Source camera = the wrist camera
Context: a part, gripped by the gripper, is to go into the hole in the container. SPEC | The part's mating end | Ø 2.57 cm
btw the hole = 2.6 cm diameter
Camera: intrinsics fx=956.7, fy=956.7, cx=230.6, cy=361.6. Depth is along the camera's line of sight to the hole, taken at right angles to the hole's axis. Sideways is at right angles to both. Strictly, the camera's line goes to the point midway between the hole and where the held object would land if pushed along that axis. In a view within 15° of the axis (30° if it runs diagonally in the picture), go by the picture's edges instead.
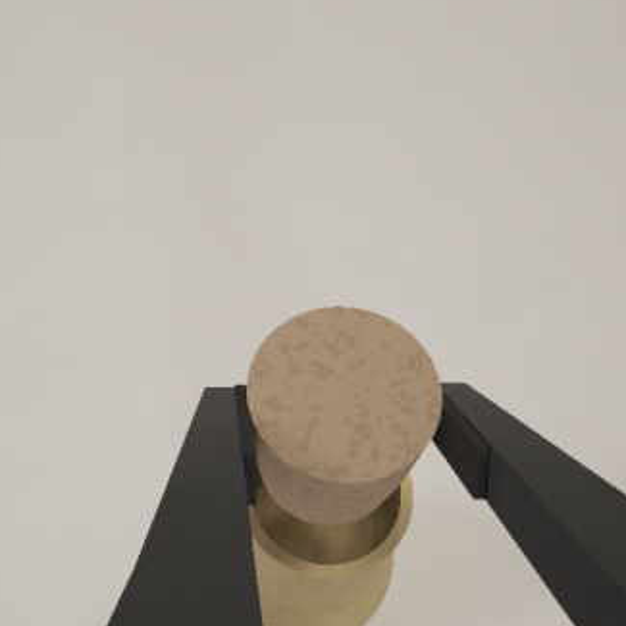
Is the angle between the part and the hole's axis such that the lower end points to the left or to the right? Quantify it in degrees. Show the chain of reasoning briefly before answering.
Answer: Lower end at (326, 459)
20 mm back along its center line: (339, 408)
If it were straight, that would be at (344, 410)
The difference has a component of 5.4 px to the left
At about 6.98 px/mm, that's 5.4 / 6.98 = 0.8 mm
Its upper end leans asin(0.8 / 20) = 2° that way, so its lower end points to the right
=> right, 2°
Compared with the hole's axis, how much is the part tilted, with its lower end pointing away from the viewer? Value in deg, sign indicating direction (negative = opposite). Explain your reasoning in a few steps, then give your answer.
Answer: If it were straight, the part would be seen about 22° from end-on
It's seen about 22° from end-on
Its upper end leans 22 - 22 = 0°
=> 0
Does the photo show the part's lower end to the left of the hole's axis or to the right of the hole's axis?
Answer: left
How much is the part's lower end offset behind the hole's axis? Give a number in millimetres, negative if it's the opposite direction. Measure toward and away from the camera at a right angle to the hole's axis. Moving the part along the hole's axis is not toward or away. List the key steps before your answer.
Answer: Lower end at (326, 459), hole at (325, 489)
Gap along the axis ≈ 9.6 mm
Pushed straight in, it lands at (319, 478)
Its miss has a component of 8.3 px away from the viewer
Scale that way ≈ 5.48 px/mm
Offset = 8.3 / 5.48 = 1.5 mm
=> 1.5
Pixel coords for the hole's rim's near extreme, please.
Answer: (299, 558)
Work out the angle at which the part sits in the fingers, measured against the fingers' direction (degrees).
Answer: 42°
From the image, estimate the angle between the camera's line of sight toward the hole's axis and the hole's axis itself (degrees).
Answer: 20°
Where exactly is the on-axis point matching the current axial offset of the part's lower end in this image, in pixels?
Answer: (332, 470)
